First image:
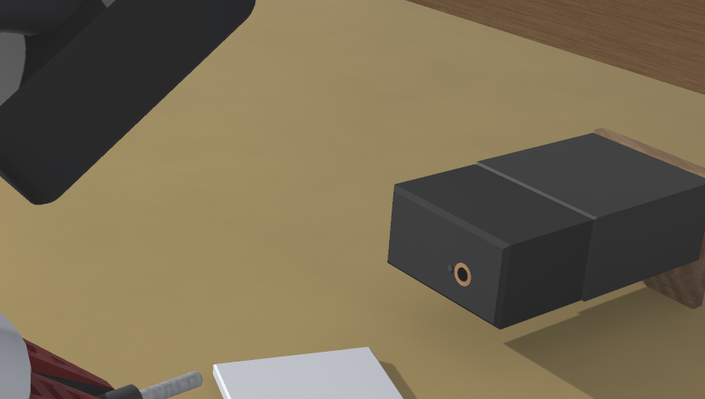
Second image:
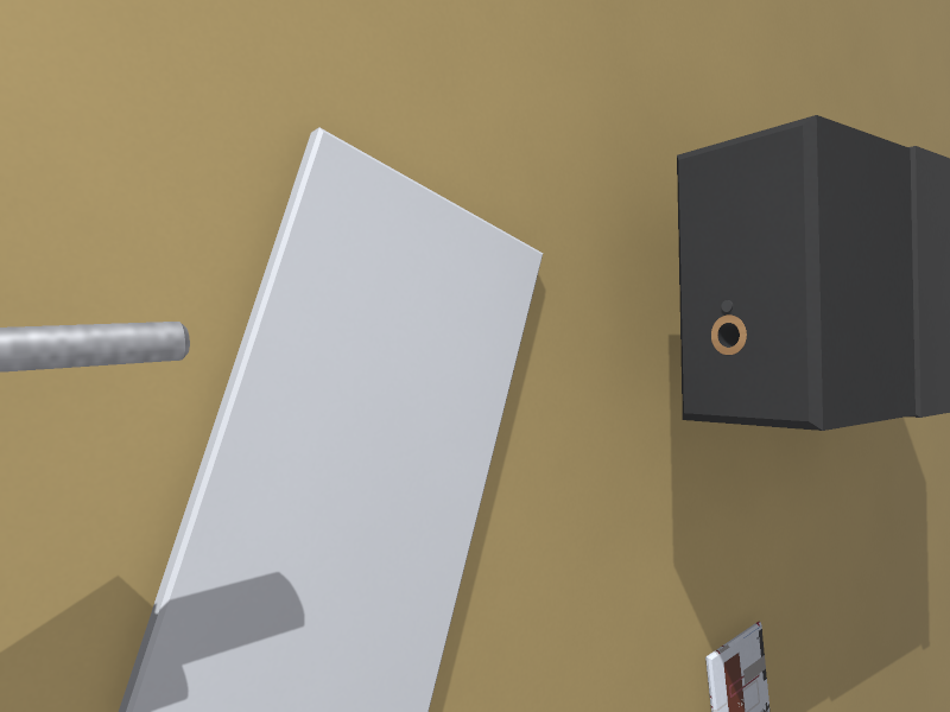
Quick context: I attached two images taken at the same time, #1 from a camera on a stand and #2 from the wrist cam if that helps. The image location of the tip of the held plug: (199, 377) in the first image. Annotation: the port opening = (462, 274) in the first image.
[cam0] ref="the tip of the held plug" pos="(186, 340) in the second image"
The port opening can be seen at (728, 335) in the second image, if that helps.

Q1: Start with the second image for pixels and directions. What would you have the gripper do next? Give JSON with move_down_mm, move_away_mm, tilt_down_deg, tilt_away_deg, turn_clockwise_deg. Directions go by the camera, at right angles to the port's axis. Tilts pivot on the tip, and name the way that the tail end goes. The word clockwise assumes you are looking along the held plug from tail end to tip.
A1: {"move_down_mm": -0.2, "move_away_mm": -5.4, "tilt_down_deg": -2, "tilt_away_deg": 0, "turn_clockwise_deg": 0}
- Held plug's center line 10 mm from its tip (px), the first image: (164, 390)
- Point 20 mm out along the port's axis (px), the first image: (409, 291)
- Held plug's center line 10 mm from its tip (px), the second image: (75, 346)
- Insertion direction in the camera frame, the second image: [0.80, -0.02, 0.60]
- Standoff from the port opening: 86.9 mm
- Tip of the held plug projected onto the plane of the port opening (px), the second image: (701, 336)
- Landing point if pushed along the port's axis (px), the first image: (460, 291)
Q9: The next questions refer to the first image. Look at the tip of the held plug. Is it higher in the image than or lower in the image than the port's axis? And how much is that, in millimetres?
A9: 4.4 mm lower
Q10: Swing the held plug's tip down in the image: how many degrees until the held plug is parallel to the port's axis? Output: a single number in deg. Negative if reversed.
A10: 1
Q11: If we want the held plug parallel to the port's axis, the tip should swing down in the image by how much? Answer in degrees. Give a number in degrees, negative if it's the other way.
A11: 1
